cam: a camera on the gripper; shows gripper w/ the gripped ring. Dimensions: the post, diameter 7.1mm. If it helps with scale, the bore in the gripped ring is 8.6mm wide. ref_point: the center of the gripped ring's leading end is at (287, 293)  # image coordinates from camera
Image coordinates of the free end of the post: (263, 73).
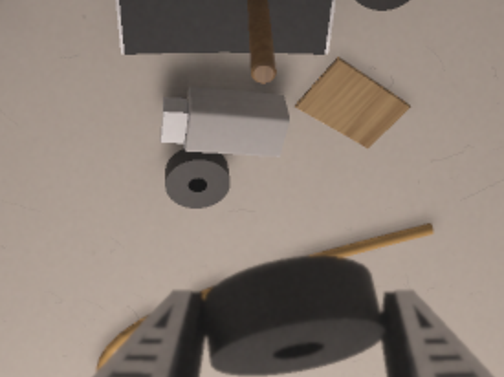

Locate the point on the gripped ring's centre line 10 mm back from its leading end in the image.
(298, 350)
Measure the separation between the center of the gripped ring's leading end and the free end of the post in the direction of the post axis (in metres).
0.0810
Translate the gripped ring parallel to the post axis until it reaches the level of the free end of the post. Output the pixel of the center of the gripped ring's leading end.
(264, 54)
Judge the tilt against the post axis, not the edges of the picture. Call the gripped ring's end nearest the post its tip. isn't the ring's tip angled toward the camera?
yes
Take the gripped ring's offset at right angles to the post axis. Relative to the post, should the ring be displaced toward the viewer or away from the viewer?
Away from the viewer
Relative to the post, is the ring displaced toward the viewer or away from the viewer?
Toward the viewer
